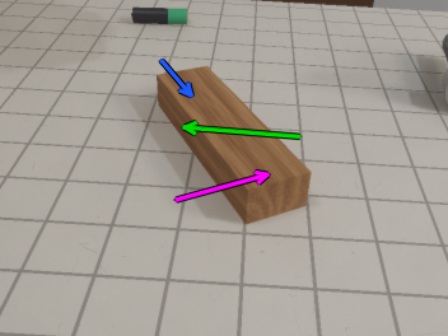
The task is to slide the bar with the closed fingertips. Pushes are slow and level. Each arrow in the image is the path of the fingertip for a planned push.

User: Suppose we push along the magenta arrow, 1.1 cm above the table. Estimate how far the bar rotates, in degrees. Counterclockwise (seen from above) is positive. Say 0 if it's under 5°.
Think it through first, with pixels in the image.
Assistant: The push goes from (176, 199) to (267, 174).
In the image, it goes mostly right.
The center of mass is at (223, 133).
The push's line passes below the center of mass.
Pushing right, below the center of mass, turns it counterclockwise.
Answer: 28
